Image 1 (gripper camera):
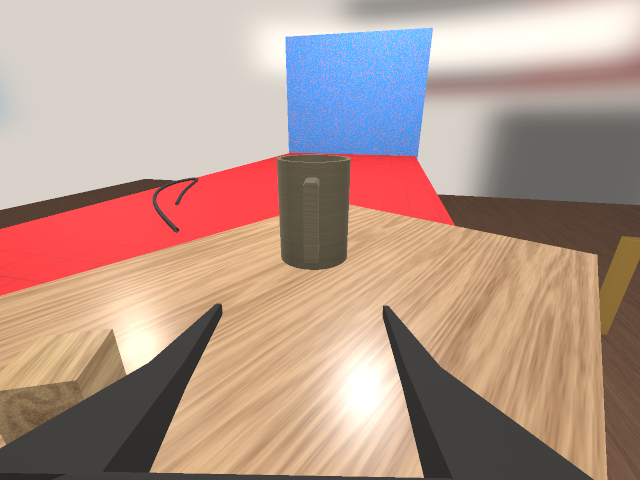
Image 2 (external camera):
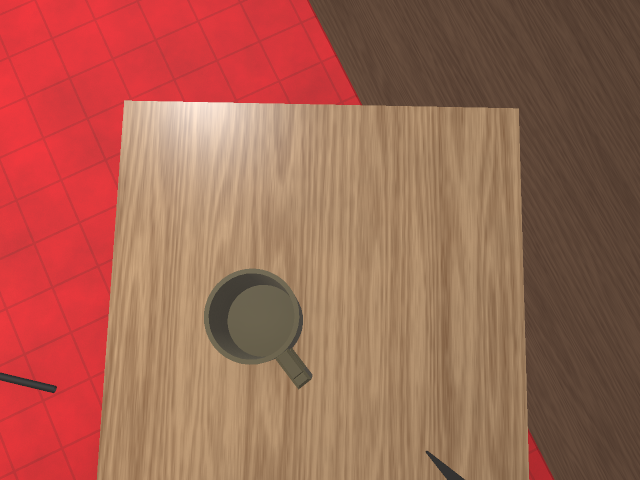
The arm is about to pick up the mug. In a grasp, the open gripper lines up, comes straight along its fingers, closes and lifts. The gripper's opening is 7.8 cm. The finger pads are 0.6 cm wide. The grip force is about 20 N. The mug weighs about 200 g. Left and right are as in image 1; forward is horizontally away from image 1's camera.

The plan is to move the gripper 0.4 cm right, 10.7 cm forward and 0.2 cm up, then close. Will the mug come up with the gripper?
Yes.

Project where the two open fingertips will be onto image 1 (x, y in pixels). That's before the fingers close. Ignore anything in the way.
(267, 230) and (362, 231)

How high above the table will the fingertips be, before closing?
4.6 cm

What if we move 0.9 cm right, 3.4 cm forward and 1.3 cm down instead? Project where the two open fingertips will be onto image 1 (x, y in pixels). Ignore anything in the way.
(255, 293) and (384, 294)

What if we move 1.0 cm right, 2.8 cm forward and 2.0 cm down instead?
(257, 309) and (387, 311)

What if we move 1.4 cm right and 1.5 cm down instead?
(253, 332) and (408, 334)

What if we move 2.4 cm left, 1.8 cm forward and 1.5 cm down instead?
(191, 312) and (330, 314)
